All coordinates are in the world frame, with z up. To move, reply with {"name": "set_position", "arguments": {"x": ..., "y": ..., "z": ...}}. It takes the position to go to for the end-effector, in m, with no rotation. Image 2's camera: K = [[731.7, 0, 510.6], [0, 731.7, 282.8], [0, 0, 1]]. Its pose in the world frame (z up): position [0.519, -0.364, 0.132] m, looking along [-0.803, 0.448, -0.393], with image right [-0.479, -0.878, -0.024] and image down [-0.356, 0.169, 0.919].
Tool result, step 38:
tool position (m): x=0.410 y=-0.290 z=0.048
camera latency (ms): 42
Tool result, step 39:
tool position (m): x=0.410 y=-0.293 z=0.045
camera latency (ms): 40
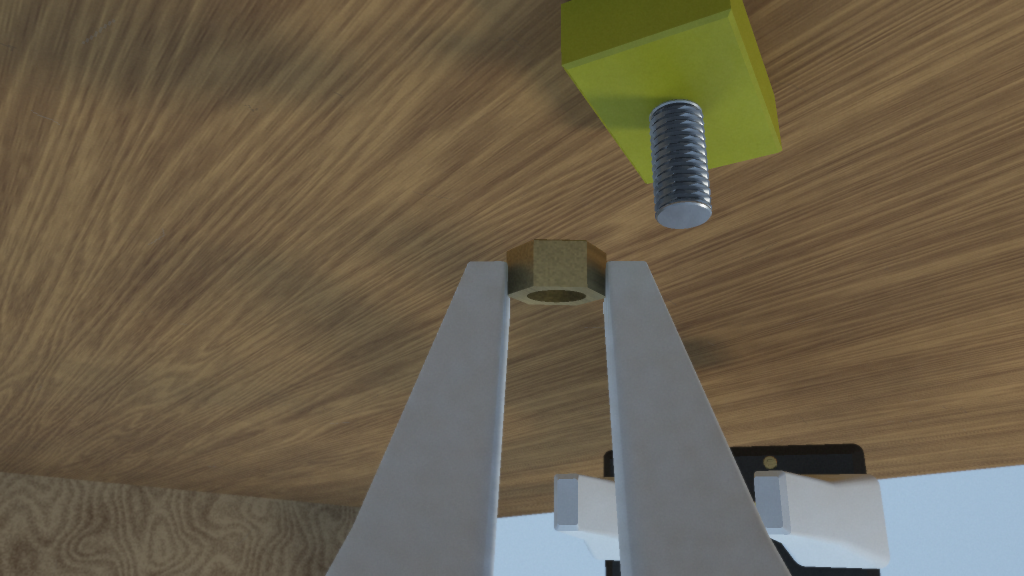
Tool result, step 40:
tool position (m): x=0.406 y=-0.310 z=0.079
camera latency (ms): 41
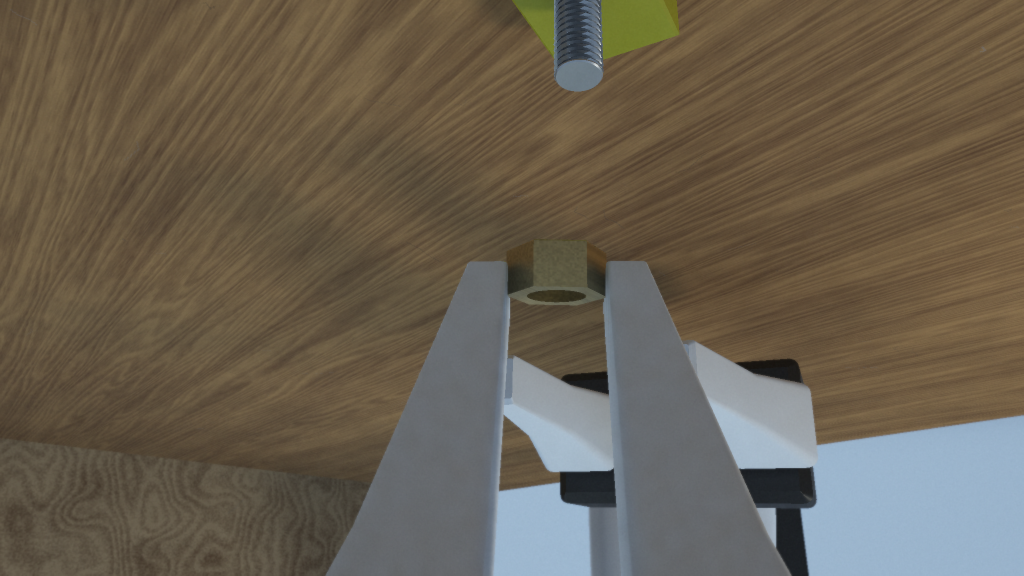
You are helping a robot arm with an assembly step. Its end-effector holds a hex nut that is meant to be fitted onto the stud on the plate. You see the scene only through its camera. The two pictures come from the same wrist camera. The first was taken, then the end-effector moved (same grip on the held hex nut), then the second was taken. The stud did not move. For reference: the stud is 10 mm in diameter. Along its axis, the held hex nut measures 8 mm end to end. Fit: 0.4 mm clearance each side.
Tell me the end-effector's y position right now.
-0.310

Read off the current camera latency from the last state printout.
41 ms

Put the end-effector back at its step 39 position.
{"name": "set_position", "arguments": {"x": 0.410, "y": -0.293, "z": 0.045}}

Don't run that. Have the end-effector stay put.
{"name": "set_position", "arguments": {"x": 0.406, "y": -0.310, "z": 0.079}}
